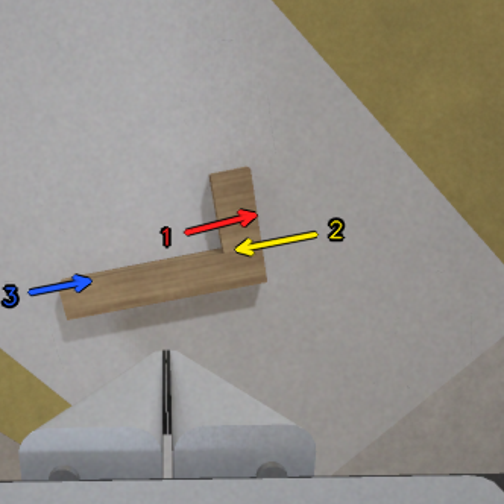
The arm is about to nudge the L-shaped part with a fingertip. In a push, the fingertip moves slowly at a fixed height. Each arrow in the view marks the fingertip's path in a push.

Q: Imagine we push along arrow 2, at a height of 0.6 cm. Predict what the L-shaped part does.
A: It slides along with almost no turn.
